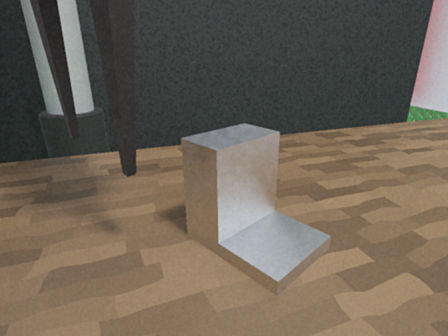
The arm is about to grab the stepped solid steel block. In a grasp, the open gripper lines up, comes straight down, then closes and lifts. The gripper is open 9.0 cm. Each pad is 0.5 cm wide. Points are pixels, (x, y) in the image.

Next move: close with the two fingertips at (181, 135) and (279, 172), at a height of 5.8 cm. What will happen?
It's held firmly, and lifts cleanly.
